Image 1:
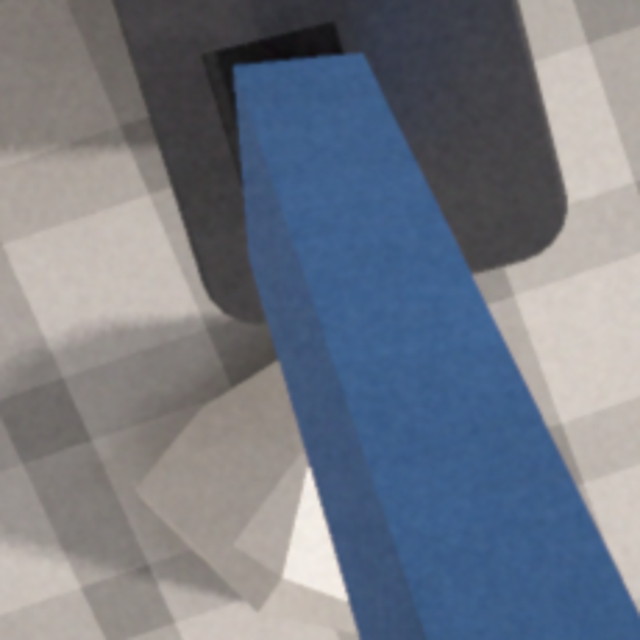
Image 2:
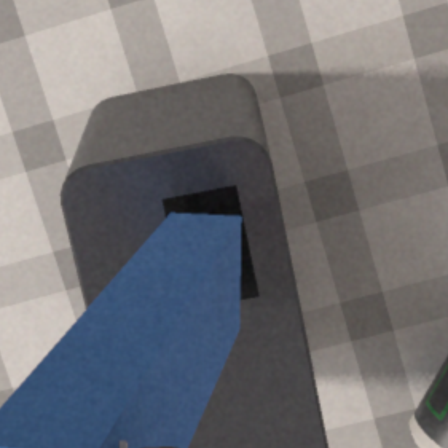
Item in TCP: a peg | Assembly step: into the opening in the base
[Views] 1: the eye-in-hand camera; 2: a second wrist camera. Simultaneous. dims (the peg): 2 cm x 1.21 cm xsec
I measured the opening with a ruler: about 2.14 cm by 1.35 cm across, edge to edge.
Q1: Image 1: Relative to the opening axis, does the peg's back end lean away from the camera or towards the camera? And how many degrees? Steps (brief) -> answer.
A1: Tip at (303, 152)
50 mm back along its center line: (398, 403)
If it were straight, that would be at (288, 367)
The difference has a component of 33.1 px away from the camera
At about 12.11 px/mm, that's 33.1 / 12.11 = 2.7 mm
Its back end leans asin(2.7 / 50) = 3° that way, so its tip points towards the camera
So: Away, 3°

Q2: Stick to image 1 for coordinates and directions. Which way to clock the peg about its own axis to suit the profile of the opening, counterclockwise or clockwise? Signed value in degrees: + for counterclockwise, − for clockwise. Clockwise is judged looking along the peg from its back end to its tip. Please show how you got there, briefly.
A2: Across its tip, its midline runs from (252, 158) to (353, 146)
Matched to the opening, that would run from (254, 167) to (351, 137)
So it's rolled about 12° clockwise
So: +12

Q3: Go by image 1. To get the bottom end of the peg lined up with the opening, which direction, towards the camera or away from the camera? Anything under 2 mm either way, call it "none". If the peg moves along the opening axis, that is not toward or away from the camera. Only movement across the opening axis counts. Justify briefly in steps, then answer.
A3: Image 1: tip at (303, 152), opening at (297, 137)
Image 2: tip at (206, 269), opening at (210, 248)
Let g be the gap along the axis, d the offset away from image 1's camera, and s the offset to the right in image 1
s ≈ 0.7 mm
In image 1 it looks 1.4 mm out along the axis: 0.32 g + 0.95 d = 1.4
In image 2 it looks 3.7 mm out along the axis: 0.31 g - 0.94 d - 0.16 s = 3.7
Solving: g = 8.3 mm, d = -1.3 mm
So: none

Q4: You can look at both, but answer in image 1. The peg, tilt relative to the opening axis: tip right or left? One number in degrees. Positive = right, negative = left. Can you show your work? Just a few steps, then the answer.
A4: Tip at (303, 152)
50 mm back along its center line: (398, 403)
If it were straight, that would be at (288, 367)
The difference has a component of 112.7 px right
At about 13.32 px/mm, that's 112.7 / 13.32 = 8.5 mm
Its back end leans asin(8.5 / 50) = 10° that way, so its tip points left
So: -10

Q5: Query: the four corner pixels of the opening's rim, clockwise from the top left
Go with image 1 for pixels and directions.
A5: (200, 54), (334, 20), (389, 217), (260, 249)

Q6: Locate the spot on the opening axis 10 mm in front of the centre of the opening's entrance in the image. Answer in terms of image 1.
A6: (294, 170)

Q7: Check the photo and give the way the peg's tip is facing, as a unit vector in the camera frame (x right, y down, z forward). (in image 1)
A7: [-0.26, -0.38, 0.89]

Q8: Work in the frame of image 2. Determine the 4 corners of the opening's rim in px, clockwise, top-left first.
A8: (161, 199), (236, 184), (259, 296), (185, 309)

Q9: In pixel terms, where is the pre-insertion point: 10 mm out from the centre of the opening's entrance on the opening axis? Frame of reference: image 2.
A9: (211, 266)

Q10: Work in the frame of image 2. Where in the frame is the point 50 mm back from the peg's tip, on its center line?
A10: (148, 362)

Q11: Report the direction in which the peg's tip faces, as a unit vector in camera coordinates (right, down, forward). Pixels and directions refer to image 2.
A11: [0.26, -0.16, 0.95]

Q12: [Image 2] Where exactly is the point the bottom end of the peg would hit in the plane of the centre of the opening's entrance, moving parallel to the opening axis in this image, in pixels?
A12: (205, 254)

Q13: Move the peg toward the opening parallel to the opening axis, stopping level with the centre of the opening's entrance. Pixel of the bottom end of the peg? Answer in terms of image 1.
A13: (305, 125)

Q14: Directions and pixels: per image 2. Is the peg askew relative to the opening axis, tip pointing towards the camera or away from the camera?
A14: Away

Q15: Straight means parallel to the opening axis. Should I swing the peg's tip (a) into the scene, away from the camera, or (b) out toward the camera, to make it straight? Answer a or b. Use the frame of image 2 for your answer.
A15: b
